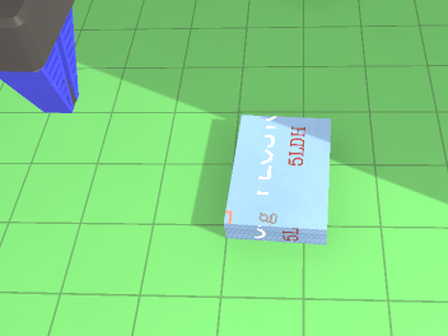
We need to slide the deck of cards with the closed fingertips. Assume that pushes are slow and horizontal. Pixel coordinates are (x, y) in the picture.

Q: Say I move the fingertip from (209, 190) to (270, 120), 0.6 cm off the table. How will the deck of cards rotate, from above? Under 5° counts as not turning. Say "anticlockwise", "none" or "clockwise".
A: clockwise
